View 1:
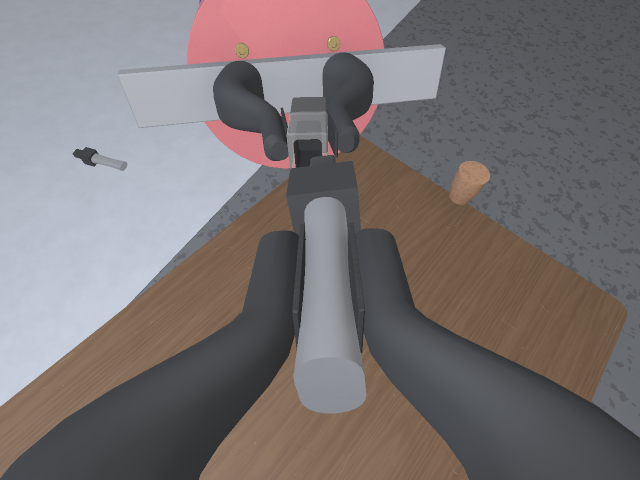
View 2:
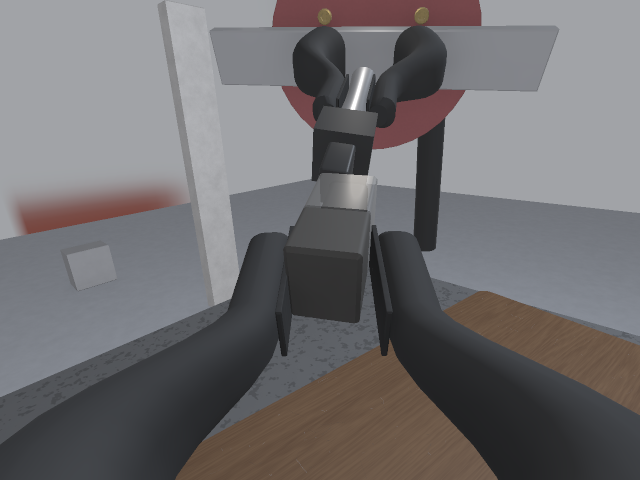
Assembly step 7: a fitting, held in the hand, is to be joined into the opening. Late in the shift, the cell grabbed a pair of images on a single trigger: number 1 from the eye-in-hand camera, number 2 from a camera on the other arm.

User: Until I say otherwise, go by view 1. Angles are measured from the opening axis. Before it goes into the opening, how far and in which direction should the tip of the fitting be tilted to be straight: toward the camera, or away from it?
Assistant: 8° toward the camera
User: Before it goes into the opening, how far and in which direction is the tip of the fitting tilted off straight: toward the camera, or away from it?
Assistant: 8° away from the camera
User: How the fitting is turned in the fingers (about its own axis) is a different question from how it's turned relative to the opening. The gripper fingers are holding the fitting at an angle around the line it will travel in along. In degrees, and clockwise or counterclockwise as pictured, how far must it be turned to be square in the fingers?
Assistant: 6 degrees, clockwise
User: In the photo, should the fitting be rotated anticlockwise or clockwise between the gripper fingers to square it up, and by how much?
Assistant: It should be rotated 6° clockwise between the fingers.
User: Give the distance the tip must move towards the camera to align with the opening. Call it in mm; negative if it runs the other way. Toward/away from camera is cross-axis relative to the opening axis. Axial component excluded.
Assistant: 0
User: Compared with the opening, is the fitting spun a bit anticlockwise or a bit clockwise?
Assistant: anticlockwise
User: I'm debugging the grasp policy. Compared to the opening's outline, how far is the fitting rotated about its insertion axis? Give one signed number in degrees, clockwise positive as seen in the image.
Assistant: -6°
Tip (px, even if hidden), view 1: (324, 171)
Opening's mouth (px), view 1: (308, 156)
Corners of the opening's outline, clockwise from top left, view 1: (294, 140), (320, 139), (321, 171), (296, 171)
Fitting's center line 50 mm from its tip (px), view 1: (329, 325)
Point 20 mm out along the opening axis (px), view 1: (305, 202)
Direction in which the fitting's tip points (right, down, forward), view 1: [-0.02, -0.60, 0.80]
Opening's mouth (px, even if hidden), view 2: (347, 204)
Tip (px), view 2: (332, 188)
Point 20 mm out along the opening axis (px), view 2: (360, 163)
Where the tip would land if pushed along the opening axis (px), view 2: (325, 204)
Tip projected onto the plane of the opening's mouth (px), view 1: (324, 157)
